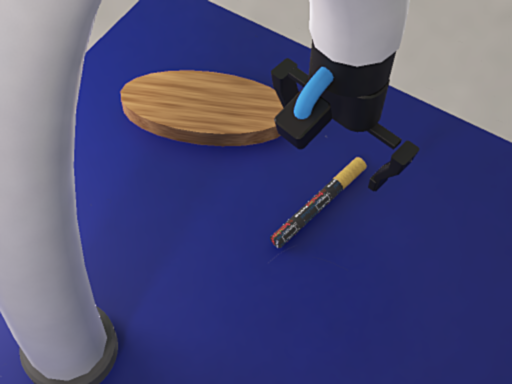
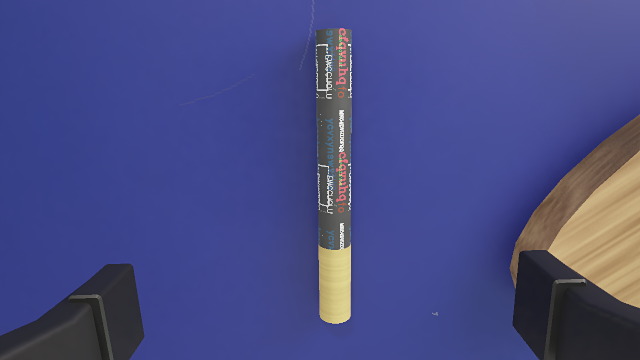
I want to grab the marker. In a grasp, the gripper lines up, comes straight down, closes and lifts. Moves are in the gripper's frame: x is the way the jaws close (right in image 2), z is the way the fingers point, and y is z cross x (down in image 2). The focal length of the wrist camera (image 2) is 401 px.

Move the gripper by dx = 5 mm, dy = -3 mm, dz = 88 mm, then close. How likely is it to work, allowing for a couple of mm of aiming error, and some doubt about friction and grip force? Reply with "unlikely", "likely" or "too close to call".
too close to call

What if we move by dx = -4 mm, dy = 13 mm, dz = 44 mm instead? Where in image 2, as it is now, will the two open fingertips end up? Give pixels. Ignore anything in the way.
[186, 269] and [446, 261]

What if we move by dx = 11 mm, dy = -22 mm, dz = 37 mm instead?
[210, 183] and [501, 173]

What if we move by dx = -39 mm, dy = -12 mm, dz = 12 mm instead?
[14, 244] and [359, 233]
